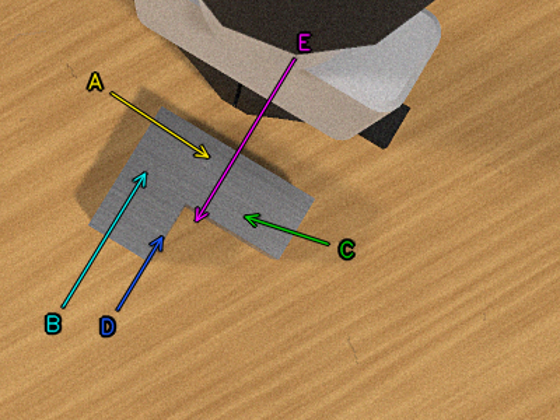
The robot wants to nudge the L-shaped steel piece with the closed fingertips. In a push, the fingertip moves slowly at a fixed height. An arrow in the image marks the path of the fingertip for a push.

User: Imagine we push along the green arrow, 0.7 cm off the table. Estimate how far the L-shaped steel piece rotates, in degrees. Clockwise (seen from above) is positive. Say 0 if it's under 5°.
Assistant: 0
